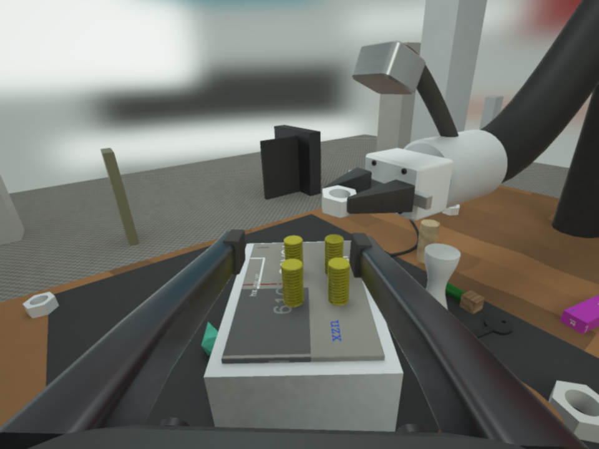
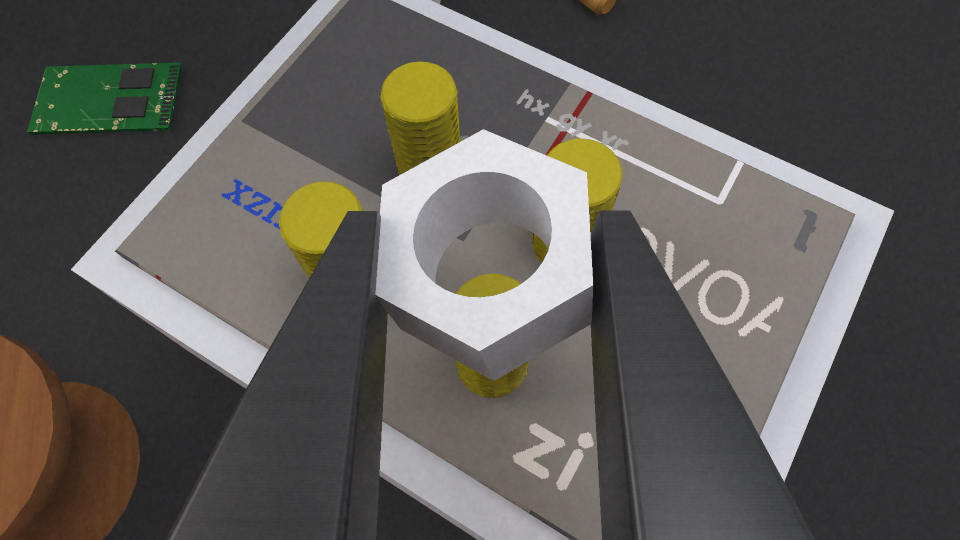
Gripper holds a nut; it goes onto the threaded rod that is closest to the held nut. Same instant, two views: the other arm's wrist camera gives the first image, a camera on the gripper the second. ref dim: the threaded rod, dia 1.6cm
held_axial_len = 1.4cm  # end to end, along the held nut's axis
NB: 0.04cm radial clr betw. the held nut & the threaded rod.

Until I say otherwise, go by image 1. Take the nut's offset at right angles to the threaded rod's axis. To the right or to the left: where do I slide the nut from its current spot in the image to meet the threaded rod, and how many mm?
To the left, 2.9 mm

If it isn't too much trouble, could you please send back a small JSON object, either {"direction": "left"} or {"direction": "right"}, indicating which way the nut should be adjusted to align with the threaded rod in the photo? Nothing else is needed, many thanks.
{"direction": "left"}

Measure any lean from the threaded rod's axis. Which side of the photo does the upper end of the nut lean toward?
The right.

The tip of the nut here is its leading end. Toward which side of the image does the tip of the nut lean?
Left

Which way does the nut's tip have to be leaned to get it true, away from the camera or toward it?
Toward

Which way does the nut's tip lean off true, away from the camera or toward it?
Away

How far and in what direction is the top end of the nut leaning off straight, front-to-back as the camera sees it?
6° toward the camera

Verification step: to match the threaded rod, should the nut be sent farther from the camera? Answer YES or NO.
NO

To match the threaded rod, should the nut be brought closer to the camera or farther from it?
Closer
